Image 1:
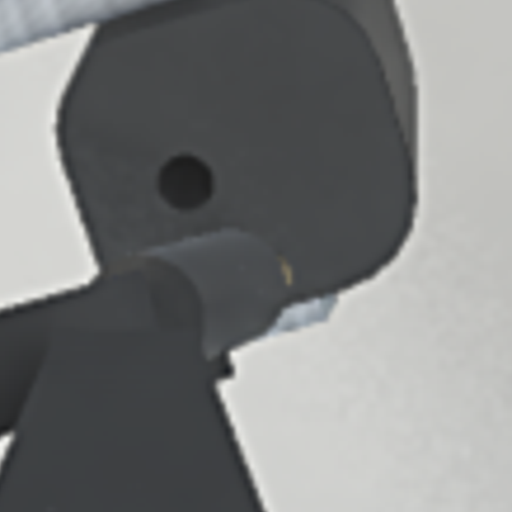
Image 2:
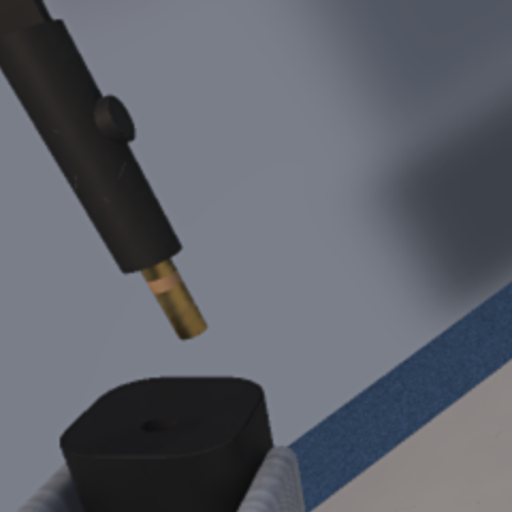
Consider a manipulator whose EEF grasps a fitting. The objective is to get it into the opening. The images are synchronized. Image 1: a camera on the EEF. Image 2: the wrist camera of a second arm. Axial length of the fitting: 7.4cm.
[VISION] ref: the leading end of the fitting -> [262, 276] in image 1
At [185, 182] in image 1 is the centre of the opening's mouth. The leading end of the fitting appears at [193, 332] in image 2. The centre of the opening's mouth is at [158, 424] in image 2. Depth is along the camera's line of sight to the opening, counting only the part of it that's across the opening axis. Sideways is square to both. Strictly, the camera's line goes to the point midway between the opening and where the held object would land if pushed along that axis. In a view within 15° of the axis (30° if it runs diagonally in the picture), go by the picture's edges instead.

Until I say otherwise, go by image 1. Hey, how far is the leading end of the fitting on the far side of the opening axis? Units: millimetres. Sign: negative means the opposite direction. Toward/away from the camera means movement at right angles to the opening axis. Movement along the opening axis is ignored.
2.4

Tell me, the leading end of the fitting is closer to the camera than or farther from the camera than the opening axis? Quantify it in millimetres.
Farther, 2.4 mm

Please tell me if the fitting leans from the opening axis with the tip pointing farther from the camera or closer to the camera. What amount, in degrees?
Farther, 11 degrees

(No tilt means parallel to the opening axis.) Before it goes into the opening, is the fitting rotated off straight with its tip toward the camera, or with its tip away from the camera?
It's rotated with its tip away from the camera.

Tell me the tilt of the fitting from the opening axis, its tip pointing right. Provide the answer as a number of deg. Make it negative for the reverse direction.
12
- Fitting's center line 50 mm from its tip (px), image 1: [80, 342]
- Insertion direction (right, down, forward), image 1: [0.12, -0.36, 0.93]
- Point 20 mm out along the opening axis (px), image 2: [119, 283]
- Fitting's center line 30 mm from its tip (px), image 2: [59, 93]
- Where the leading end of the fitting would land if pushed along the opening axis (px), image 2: [211, 408]
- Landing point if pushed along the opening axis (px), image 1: [270, 231]

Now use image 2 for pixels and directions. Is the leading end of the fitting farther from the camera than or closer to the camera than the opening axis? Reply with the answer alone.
Farther

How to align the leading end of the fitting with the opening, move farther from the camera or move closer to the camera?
Closer
